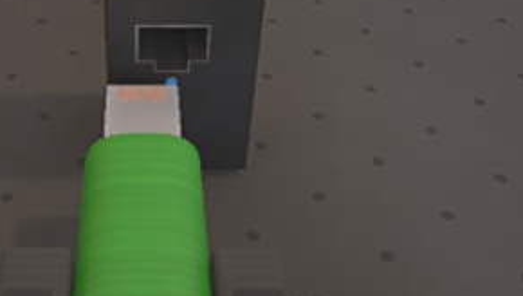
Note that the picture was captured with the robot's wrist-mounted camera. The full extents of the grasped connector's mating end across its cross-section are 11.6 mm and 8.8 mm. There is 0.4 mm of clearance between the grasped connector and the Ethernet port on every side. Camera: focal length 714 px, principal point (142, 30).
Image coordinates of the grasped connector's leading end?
(142, 99)
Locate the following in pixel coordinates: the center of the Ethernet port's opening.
(172, 43)
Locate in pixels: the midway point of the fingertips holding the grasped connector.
(142, 270)
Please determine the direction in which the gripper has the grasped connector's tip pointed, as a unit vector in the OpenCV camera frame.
[0.00, -0.57, 0.82]
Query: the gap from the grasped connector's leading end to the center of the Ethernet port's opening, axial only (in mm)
10
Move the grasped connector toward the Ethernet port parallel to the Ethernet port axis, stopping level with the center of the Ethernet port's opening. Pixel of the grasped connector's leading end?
(142, 62)
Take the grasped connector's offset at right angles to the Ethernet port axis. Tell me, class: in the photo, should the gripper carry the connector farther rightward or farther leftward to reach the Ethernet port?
It should carry it farther rightward.
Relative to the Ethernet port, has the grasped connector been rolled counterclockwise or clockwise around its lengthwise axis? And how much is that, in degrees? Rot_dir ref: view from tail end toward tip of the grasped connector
0.0°
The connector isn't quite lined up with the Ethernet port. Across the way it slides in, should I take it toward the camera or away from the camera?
toward
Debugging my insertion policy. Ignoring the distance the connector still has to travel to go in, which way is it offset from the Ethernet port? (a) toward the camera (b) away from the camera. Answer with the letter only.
b
